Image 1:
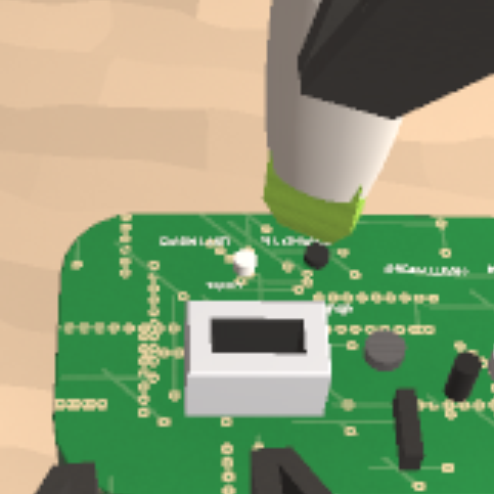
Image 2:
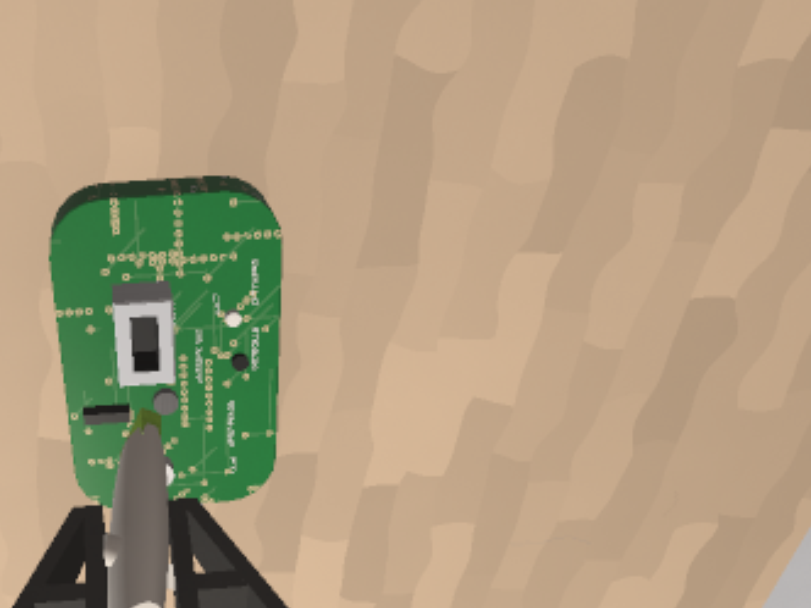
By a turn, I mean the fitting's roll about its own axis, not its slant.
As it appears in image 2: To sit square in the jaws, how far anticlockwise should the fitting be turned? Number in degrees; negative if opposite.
26
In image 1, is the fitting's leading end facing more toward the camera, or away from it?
away
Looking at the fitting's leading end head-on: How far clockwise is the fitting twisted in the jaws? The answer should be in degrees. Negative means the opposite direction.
-26
